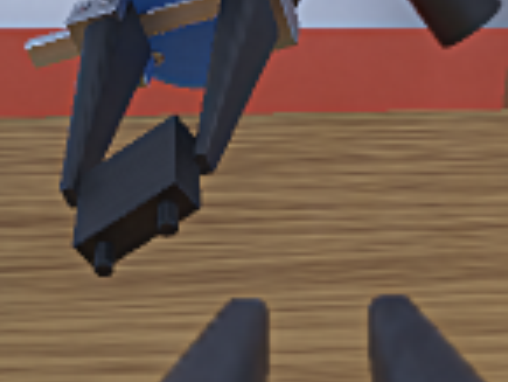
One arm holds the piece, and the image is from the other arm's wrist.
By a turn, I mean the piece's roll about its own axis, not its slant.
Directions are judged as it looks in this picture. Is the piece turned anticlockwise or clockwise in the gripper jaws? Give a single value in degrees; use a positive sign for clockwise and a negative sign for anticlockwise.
-16
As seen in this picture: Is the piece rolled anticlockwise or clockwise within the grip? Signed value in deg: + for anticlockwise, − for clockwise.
16
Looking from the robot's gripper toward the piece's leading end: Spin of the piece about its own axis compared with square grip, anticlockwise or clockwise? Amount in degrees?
clockwise, 16 degrees
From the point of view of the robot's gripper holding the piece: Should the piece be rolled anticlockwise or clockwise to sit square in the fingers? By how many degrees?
anticlockwise, 16 degrees
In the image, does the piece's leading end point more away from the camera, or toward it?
toward
